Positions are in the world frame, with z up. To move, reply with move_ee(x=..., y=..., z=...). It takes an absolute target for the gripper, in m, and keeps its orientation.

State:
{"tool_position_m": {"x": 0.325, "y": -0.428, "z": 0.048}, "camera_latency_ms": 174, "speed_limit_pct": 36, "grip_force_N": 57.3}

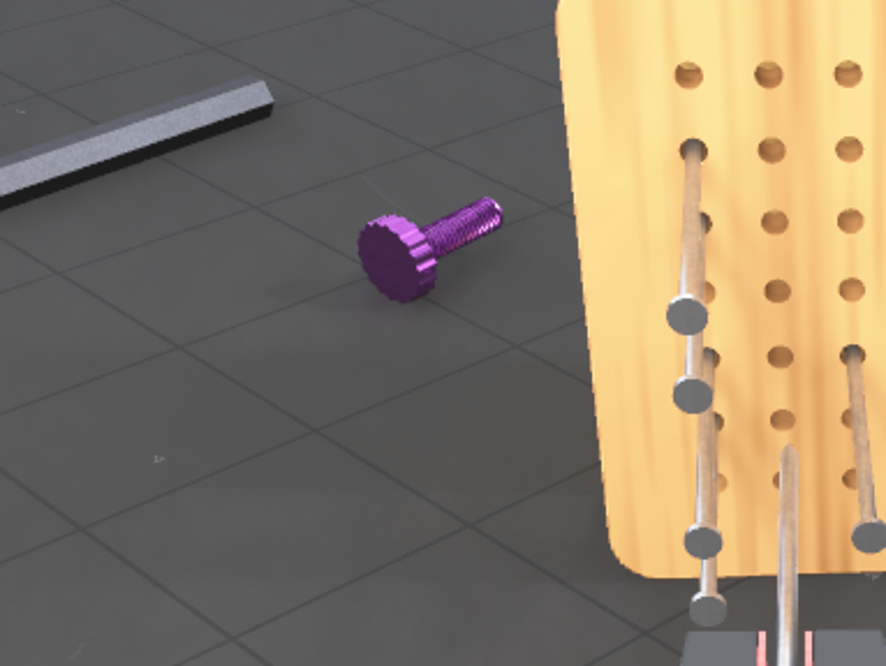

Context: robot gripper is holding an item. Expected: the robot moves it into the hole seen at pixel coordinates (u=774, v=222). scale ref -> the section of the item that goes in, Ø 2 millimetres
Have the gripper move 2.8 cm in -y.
move_ee(x=0.325, y=-0.456, z=0.048)
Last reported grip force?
57.3 N
